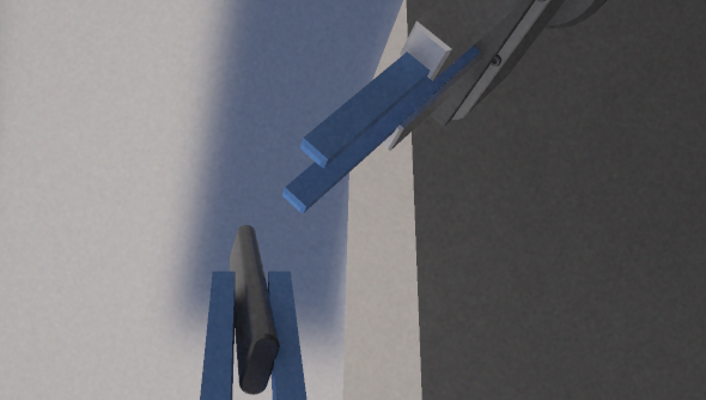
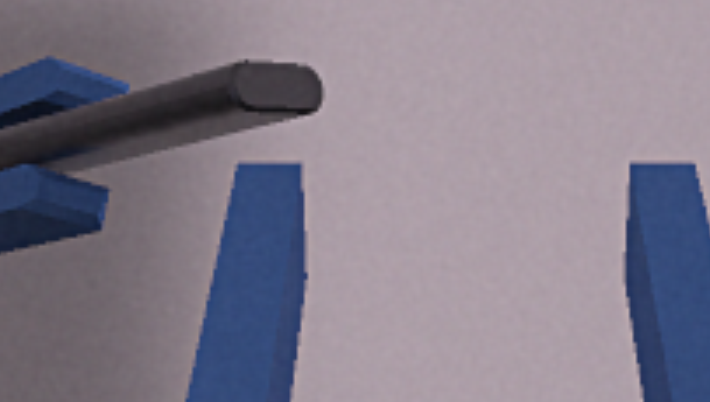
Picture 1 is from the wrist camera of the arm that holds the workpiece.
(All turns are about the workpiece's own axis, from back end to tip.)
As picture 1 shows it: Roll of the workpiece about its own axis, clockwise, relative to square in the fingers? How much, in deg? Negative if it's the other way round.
16.0

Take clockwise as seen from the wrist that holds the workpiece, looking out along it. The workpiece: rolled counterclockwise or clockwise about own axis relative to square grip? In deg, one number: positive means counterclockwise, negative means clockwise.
-16.0
